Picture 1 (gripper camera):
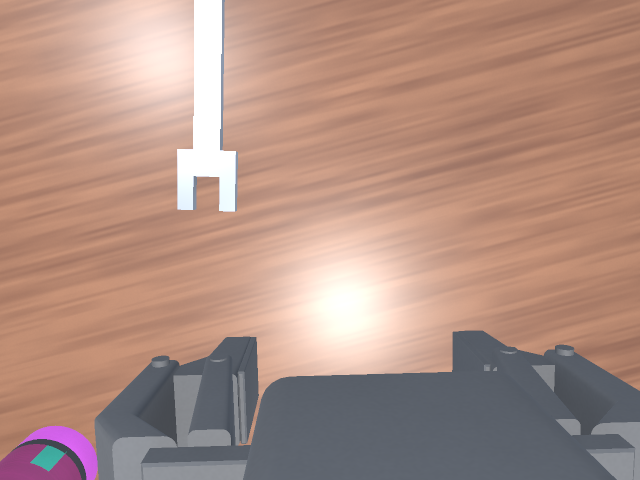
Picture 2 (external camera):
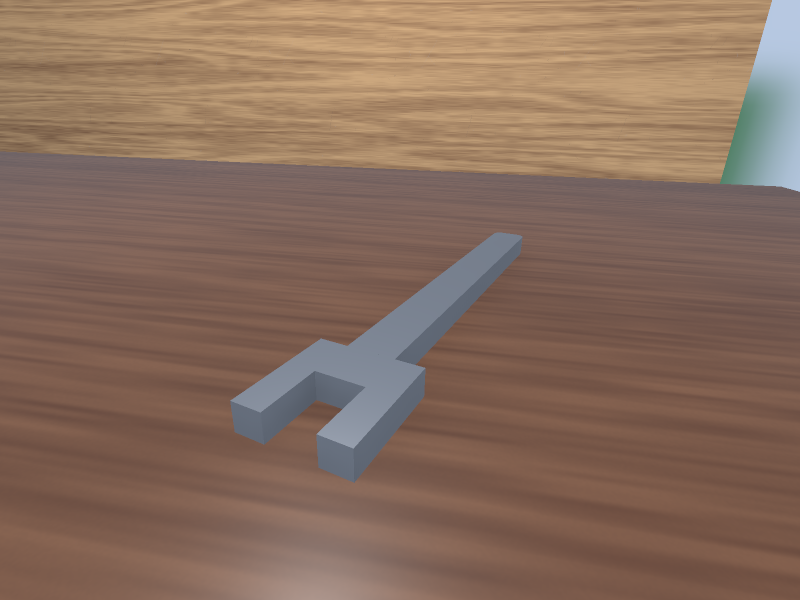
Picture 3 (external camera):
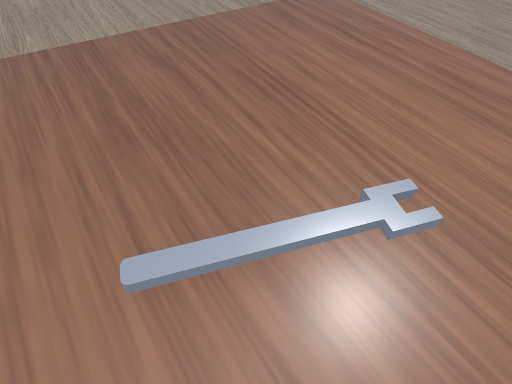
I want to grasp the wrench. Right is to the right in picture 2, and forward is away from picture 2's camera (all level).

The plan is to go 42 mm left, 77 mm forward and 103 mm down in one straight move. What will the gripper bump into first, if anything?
Nothing
